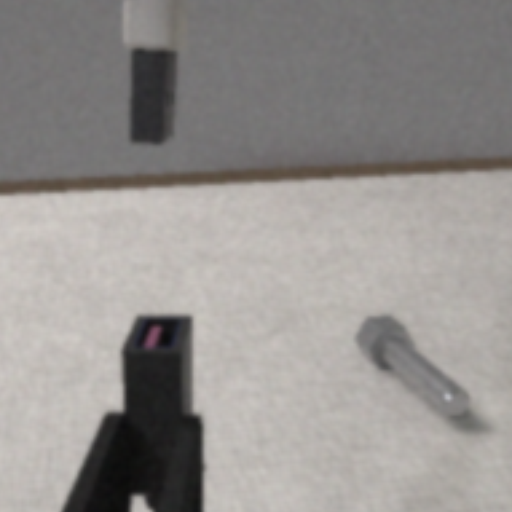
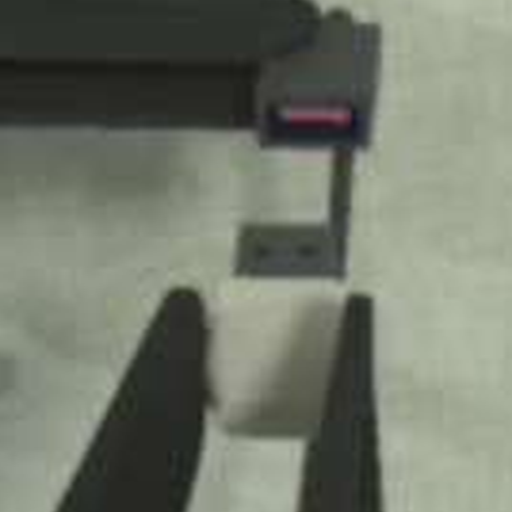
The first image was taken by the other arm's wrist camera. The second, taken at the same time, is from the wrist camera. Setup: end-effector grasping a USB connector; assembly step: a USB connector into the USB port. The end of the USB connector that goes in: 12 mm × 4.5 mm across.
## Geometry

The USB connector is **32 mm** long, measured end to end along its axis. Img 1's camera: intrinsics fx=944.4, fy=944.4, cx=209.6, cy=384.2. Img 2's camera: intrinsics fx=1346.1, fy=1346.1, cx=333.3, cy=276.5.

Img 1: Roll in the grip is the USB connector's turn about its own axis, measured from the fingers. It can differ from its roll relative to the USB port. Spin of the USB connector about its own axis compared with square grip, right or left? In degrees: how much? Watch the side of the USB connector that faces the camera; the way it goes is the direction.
Left, 1°
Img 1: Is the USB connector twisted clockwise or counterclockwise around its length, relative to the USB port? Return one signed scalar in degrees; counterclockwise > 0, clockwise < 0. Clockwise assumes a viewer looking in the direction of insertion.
-1
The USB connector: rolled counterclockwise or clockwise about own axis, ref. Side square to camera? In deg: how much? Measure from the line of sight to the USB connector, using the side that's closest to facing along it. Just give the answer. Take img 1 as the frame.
Clockwise, 9°
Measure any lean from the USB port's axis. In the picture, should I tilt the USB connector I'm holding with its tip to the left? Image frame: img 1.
No
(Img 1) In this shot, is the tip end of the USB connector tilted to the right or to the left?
It's tilted to the left.
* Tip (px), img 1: [152, 139]
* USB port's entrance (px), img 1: [158, 332]
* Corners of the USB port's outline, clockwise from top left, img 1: [147, 318], [180, 319], [170, 348], [134, 347]
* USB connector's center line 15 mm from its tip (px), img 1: [156, 25]
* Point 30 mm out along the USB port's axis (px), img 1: [152, 130]
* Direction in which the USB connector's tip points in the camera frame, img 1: [-0.06, 0.94, 0.34]
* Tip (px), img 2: [288, 237]
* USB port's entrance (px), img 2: [313, 123]
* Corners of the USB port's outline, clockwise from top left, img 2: [267, 105], [358, 107], [358, 140], [269, 138]
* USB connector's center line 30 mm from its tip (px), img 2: [274, 408]
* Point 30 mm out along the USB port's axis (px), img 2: [288, 243]
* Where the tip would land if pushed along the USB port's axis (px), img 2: [312, 123]
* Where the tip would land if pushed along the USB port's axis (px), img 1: [158, 333]
